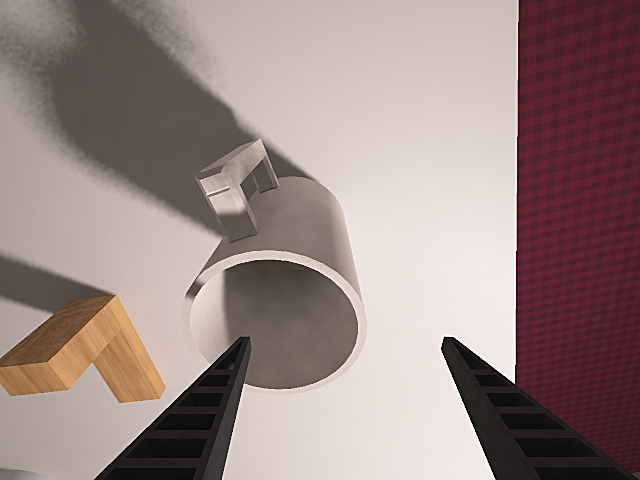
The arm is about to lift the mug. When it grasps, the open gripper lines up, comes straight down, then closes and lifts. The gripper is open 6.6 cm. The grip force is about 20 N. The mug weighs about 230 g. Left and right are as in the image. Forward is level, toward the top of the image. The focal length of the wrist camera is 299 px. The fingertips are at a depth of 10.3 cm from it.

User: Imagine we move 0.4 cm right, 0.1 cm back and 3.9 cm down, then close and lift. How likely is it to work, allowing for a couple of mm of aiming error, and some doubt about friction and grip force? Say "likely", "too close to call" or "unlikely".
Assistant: likely

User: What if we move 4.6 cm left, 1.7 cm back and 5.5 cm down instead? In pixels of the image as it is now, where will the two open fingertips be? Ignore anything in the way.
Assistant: (189, 290) and (313, 290)

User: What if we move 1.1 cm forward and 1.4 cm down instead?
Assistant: (255, 291) and (433, 291)
